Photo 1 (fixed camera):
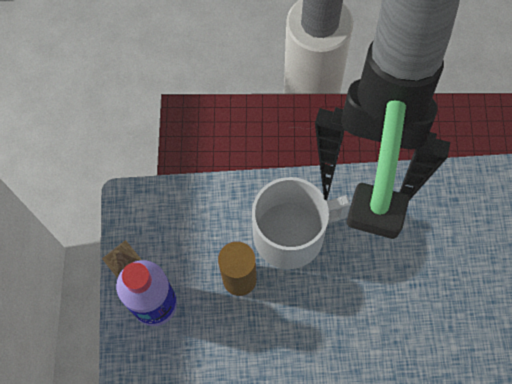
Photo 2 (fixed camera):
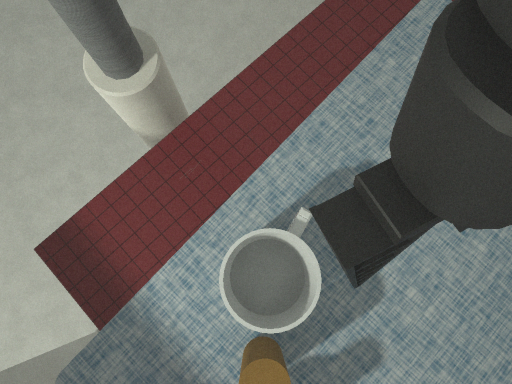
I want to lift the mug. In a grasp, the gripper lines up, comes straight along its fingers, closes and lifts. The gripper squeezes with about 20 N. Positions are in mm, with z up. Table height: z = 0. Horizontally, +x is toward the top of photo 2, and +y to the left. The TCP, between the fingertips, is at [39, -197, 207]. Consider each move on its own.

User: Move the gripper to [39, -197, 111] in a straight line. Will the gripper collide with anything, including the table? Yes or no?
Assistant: No

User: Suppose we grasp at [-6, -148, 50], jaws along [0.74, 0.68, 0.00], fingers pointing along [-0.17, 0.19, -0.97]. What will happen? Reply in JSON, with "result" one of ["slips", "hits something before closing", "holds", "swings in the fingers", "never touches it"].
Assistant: {"result": "holds"}

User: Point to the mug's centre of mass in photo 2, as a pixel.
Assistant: [271, 272]

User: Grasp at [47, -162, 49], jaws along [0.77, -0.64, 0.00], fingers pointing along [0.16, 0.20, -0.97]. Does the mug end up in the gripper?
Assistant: Yes

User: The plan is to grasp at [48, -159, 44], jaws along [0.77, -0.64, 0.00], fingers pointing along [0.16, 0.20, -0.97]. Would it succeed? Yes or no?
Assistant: Yes

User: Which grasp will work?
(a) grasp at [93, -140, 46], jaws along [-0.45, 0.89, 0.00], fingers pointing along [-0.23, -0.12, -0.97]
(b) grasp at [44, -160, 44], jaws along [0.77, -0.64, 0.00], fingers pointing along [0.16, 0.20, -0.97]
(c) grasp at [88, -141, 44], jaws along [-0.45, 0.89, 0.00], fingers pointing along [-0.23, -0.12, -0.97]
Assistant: (b)

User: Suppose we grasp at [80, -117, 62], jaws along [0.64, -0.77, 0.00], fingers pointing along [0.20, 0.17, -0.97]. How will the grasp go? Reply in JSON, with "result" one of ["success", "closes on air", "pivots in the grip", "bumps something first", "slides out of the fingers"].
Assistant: {"result": "bumps something first"}

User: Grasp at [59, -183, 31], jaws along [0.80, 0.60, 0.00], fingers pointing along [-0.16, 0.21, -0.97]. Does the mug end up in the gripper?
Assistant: No

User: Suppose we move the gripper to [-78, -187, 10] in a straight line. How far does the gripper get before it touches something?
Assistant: About 181 mm
